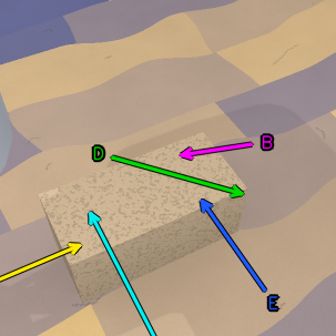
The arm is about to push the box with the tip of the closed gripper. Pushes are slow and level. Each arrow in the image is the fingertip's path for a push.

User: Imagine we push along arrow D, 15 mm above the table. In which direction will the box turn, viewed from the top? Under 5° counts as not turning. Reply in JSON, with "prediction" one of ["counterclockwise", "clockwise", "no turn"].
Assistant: {"prediction": "clockwise"}

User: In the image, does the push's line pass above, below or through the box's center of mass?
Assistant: Above it

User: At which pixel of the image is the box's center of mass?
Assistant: [145, 214]

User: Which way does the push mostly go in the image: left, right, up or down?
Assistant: right
